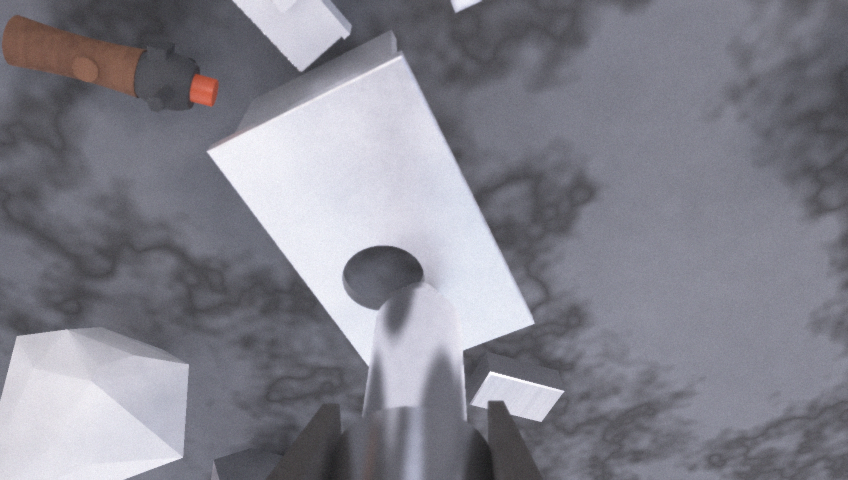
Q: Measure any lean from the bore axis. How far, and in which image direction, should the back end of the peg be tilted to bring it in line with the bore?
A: 4° to the right
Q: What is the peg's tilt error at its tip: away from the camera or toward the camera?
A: The tip is off by 4° away from the camera.
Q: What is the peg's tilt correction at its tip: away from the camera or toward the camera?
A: The tip needs 4° toward the camera.
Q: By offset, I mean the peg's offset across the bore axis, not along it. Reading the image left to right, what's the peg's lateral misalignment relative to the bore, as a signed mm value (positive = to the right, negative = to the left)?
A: +10 mm
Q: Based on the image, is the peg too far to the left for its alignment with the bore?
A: No
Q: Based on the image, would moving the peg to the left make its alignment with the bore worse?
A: No
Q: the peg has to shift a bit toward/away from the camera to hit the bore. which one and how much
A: toward, 6 mm
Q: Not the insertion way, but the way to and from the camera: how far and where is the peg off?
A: 6 mm too far from the camera
